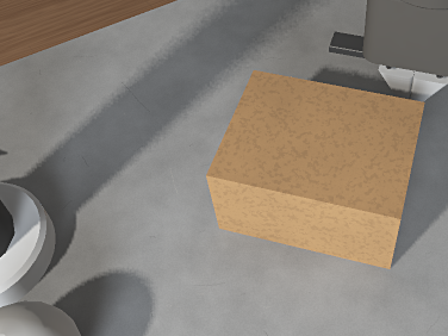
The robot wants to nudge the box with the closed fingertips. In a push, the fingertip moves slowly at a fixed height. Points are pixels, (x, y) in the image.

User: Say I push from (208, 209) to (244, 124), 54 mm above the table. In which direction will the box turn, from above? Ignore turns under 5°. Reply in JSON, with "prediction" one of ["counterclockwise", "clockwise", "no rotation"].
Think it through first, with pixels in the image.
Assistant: In the image, it goes mostly up.
The center of mass is at (319, 166). Projected to the push's height, it's at (320, 145).
The push's line passes left of the center of mass.
Pushing up, left of the center of mass, turns it clockwise.
Answer: {"prediction": "clockwise"}
